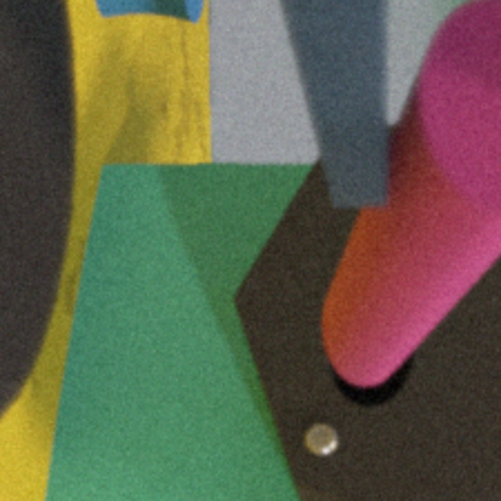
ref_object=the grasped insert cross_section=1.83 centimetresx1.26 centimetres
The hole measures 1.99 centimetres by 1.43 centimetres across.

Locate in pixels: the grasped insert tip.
[365, 324]
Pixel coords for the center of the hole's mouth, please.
[371, 350]
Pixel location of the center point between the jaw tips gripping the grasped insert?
[465, 163]
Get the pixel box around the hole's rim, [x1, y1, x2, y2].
[327, 297, 414, 406]
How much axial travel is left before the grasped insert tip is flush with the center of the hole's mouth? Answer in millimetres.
20.6 mm
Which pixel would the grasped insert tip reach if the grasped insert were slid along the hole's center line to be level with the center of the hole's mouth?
[370, 377]
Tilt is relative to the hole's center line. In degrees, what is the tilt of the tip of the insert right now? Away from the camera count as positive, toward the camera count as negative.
+13.9°
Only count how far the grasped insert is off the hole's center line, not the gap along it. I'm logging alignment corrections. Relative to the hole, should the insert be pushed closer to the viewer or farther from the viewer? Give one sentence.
It should be pushed farther from the viewer.
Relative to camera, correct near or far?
Far
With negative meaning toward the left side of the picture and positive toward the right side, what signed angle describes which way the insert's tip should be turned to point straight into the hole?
+8.4°
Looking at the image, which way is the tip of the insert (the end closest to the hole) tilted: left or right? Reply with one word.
left
